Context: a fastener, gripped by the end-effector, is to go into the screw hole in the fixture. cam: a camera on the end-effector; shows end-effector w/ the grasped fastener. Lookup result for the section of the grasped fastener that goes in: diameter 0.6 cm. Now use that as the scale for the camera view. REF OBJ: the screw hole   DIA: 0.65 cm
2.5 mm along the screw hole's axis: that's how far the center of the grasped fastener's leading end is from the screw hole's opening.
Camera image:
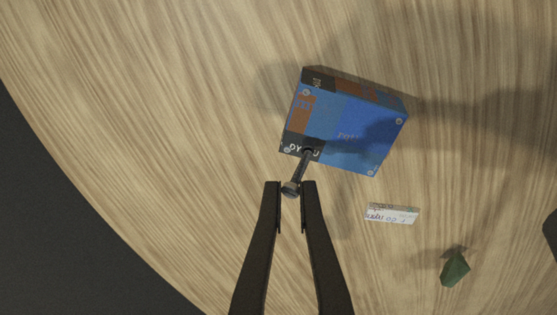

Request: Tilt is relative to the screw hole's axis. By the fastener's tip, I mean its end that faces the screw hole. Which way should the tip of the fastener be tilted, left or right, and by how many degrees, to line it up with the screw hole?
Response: Left, 15 degrees
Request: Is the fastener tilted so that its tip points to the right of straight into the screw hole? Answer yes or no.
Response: yes
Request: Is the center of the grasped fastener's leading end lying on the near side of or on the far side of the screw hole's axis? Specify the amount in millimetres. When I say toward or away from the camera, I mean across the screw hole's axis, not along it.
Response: near side, 0.1 mm
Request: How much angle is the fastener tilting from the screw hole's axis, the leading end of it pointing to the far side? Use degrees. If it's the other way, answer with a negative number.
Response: -7
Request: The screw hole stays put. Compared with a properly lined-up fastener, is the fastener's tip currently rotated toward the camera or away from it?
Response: The tip is rotated 7° toward the camera.
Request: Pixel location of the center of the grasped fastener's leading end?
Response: (308, 153)
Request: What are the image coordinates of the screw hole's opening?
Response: (307, 151)
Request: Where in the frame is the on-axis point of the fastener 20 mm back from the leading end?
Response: (298, 174)
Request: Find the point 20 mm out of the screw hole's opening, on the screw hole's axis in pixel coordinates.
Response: (306, 170)
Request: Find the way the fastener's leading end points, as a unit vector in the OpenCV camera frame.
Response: [0.37, -0.66, 0.65]
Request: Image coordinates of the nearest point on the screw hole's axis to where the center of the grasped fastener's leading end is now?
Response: (307, 153)
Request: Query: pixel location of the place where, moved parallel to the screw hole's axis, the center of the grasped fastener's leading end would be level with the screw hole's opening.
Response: (308, 151)
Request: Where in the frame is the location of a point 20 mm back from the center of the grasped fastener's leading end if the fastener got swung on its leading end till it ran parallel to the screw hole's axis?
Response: (307, 173)
